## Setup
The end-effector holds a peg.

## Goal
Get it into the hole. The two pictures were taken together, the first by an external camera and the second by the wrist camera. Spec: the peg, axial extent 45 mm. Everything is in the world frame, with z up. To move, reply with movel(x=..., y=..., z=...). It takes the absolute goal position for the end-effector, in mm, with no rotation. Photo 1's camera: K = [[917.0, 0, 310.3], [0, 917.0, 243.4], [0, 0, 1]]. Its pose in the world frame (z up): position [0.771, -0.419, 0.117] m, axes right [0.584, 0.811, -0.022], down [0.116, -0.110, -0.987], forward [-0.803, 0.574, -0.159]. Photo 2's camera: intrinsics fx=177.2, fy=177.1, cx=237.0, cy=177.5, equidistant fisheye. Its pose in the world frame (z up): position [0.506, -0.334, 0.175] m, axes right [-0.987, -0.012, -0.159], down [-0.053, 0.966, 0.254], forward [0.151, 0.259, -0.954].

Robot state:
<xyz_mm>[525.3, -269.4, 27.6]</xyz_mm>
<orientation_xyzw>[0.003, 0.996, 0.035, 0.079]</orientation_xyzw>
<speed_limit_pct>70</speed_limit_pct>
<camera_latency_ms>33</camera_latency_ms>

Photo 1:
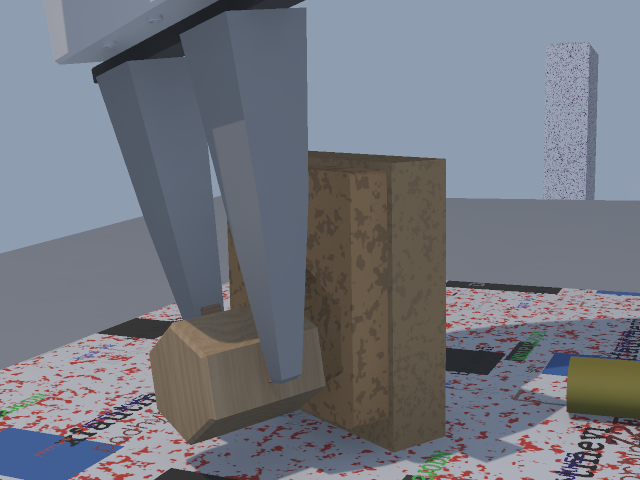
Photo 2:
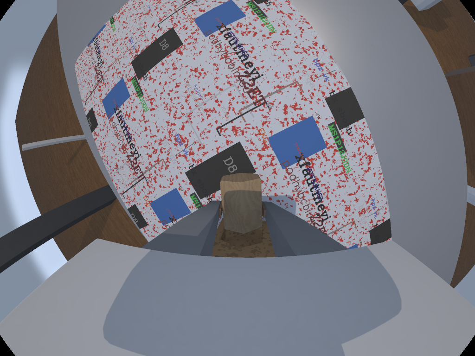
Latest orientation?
[0.003, 0.996, 0.035, 0.079]
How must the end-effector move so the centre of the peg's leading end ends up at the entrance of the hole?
movel(x=525.1, y=-263.0, z=34.8)
